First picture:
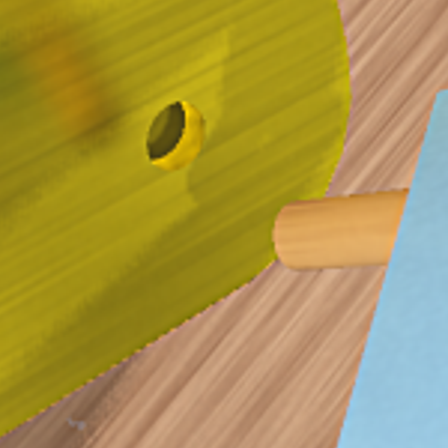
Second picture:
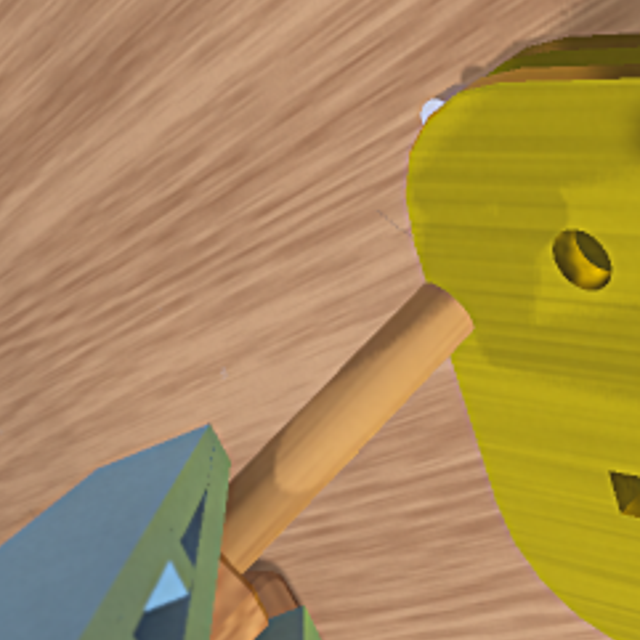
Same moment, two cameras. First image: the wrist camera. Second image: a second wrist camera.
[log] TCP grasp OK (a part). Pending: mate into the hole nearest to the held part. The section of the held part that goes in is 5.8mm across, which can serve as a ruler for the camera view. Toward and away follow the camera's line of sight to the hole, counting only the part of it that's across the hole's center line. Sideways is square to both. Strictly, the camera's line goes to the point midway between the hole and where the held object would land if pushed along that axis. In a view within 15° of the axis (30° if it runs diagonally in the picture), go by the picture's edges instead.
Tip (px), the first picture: (298, 235)
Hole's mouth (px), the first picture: (176, 136)
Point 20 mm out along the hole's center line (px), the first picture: (293, 196)
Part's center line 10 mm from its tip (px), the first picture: (374, 228)
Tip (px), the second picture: (447, 307)
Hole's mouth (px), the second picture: (581, 260)
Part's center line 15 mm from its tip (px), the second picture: (327, 432)
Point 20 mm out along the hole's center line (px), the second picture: (455, 370)
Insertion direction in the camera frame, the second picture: [0.61, -0.45, 0.65]
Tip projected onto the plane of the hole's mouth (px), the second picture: (562, 213)
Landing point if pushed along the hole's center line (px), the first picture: (194, 179)
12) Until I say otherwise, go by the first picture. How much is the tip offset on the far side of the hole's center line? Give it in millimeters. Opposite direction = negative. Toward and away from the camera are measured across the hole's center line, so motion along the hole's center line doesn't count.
+4
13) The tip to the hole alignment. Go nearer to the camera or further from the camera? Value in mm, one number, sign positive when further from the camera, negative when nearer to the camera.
-4
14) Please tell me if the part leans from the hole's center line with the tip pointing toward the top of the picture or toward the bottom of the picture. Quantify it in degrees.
20 degrees down
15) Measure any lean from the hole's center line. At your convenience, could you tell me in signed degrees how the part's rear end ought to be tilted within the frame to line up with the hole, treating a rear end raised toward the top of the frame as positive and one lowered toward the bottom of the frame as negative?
-20°
